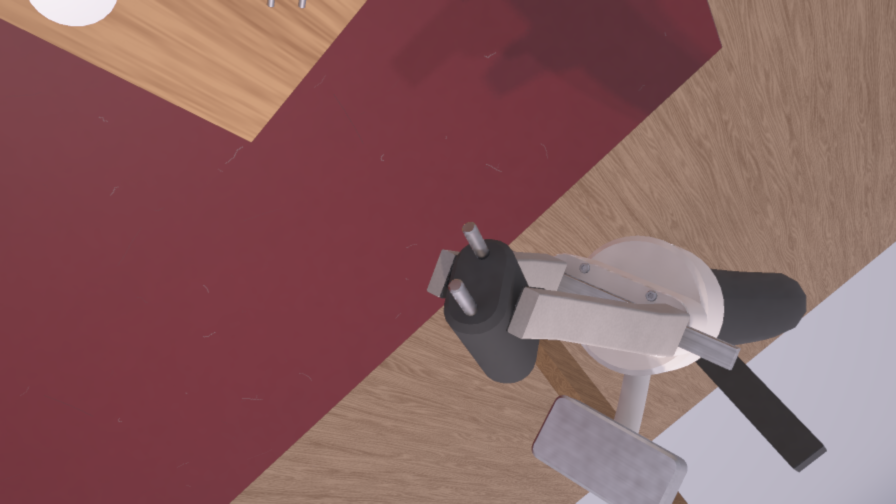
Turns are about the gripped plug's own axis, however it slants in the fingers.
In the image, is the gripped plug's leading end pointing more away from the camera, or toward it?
toward
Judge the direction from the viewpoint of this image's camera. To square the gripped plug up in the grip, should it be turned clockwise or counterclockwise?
clockwise
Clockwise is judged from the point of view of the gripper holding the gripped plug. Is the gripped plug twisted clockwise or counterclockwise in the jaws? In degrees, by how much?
clockwise, 22.3°
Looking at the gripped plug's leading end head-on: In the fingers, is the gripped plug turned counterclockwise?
yes
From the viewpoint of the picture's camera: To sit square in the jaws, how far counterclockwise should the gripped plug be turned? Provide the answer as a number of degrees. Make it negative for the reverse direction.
-22.3
